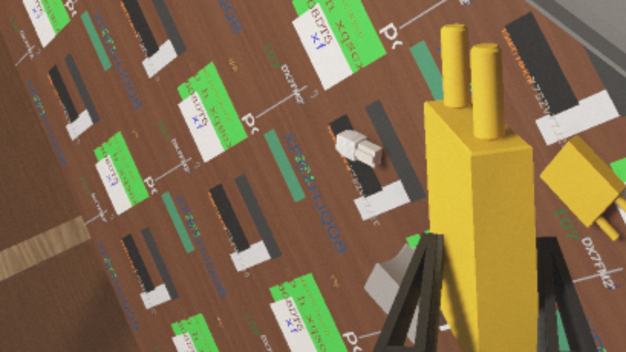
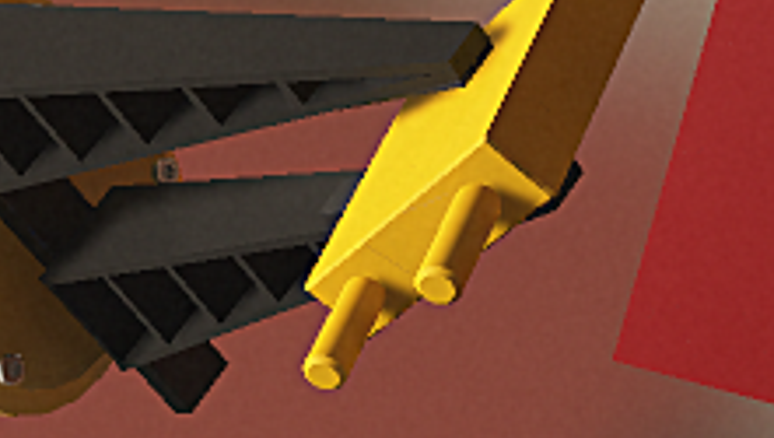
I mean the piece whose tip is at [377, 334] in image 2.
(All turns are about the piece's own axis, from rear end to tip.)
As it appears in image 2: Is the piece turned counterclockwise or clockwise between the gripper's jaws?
Counterclockwise
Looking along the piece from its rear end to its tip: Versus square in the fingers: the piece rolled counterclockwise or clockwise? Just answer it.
Clockwise
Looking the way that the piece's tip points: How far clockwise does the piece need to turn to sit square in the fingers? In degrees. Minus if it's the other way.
-18
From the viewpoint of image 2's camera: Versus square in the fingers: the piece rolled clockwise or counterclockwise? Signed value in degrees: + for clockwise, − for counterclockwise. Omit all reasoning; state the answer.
-18
